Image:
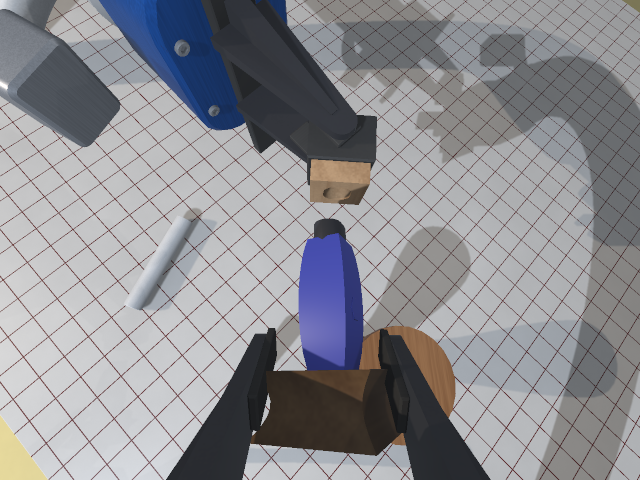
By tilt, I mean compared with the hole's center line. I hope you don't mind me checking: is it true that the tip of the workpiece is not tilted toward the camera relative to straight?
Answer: Yes

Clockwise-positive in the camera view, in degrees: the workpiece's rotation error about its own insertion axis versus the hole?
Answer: -27°

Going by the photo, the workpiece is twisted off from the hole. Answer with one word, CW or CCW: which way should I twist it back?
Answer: CW

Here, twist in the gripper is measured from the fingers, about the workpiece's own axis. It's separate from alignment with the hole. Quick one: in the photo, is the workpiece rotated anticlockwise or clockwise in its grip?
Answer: It's rotated anticlockwise in its grip.

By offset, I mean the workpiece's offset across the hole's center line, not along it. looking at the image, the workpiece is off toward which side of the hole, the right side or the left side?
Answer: the left side

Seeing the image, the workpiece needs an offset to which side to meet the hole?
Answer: The right

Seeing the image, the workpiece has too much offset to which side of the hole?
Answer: The left

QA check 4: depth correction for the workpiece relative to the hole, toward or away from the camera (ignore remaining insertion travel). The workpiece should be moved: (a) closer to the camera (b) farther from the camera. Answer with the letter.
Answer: b

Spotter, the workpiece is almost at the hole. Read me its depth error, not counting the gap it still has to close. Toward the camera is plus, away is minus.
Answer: +2.8 mm

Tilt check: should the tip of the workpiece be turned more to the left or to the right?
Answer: right
